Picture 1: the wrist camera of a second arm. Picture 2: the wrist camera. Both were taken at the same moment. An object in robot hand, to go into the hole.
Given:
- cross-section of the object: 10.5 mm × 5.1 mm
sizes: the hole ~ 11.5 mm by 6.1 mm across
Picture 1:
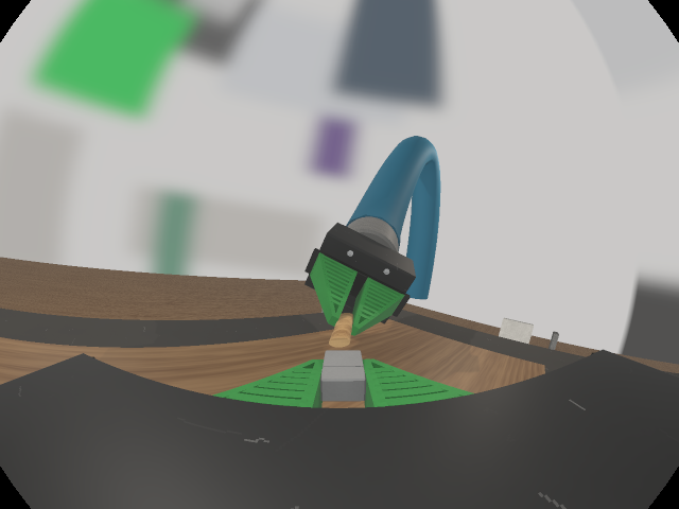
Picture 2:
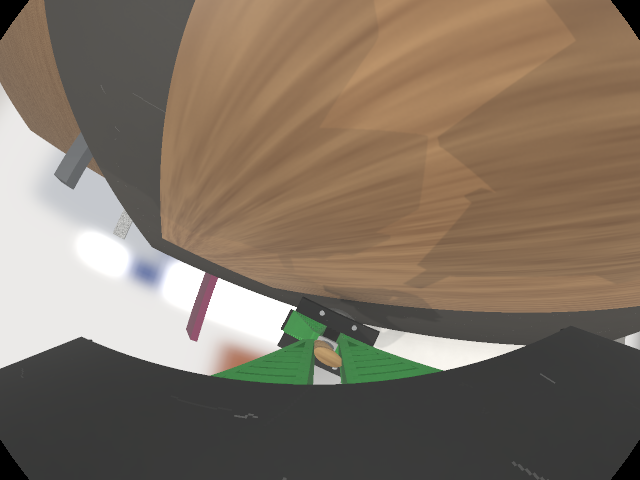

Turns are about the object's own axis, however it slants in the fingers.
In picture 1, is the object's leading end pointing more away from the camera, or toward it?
Toward
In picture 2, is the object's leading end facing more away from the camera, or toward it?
Away
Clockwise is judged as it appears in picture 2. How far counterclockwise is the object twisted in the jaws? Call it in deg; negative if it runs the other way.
-32
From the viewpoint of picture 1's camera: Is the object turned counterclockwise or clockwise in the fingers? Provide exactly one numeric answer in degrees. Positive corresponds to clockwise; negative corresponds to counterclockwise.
-32
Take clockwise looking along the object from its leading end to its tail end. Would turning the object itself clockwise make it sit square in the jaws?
Yes
